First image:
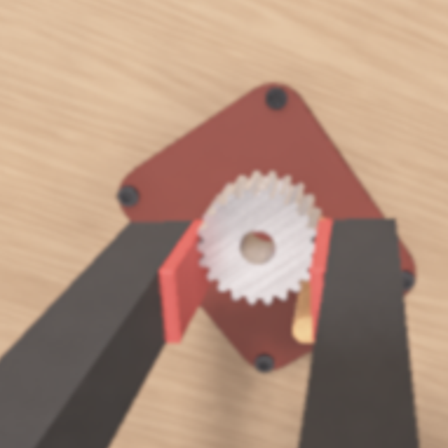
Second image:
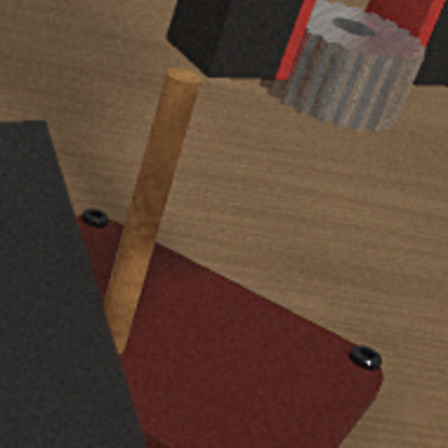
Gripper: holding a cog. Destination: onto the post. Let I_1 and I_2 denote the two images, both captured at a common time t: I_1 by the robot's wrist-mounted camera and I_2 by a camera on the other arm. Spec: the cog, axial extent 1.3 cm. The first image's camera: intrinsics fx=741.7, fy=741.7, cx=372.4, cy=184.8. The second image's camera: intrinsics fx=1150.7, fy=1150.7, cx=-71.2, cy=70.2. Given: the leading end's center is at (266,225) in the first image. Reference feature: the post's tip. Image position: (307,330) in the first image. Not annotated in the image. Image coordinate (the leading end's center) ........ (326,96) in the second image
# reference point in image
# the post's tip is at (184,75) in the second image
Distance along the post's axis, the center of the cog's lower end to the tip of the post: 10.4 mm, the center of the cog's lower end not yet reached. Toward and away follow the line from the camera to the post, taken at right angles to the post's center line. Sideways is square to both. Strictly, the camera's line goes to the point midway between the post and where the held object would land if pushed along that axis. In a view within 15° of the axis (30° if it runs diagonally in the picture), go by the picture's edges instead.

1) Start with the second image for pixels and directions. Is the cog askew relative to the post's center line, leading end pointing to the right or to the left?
Left
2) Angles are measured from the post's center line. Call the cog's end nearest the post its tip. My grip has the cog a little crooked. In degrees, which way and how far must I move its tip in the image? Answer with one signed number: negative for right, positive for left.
-2°
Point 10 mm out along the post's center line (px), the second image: (197,26)
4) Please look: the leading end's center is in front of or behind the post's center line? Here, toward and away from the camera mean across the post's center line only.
In front
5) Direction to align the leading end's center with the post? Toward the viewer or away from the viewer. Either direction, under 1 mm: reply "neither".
Away
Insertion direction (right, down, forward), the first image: [-0.02, -0.33, 0.94]
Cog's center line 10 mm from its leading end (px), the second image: (347,42)
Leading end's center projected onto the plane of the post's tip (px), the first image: (272,206)
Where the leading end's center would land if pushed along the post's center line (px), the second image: (307,152)
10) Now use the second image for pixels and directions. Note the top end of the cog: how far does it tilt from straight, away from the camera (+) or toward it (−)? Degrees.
-2°
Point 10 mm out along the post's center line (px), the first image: (304,354)
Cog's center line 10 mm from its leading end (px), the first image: (259,242)
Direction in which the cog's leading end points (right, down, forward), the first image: [0.00, -0.28, 0.96]
